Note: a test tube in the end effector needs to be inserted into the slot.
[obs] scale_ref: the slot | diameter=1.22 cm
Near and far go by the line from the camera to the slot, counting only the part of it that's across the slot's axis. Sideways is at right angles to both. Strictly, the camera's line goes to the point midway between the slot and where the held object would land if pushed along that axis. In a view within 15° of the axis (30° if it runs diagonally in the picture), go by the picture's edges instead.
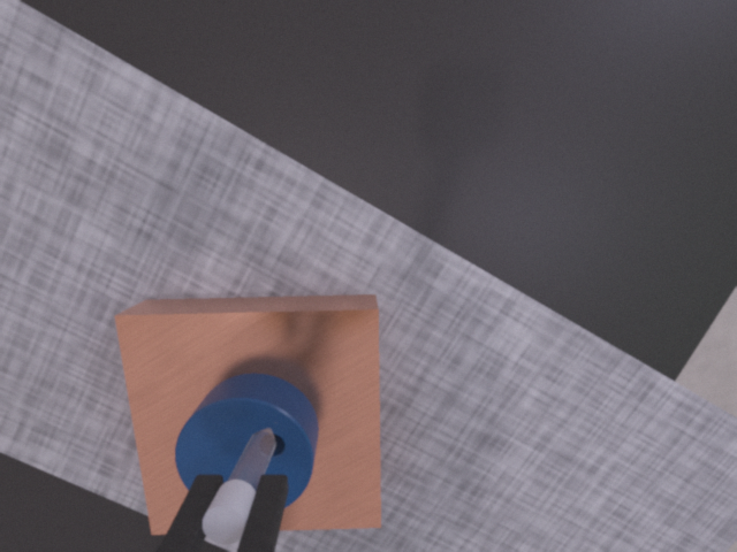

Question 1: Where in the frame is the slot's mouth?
(271, 445)

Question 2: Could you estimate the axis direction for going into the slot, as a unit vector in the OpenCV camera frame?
[-0.02, -0.22, 0.98]

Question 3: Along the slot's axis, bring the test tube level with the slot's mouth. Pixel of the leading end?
(276, 410)

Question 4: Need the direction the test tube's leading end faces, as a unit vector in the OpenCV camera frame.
[0.01, -0.15, 0.99]

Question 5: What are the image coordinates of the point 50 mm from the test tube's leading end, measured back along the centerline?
(226, 520)

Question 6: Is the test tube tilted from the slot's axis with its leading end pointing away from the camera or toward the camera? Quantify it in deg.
Away, 3°

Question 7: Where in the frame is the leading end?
(268, 430)

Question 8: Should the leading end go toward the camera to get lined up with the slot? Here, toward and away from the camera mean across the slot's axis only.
No

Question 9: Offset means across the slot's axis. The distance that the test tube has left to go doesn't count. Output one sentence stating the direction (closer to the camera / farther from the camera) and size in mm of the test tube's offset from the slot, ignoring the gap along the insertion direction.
The test tube is 18.4 mm closer to the camera.

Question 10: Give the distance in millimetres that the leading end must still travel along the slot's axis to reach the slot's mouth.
15.4 mm
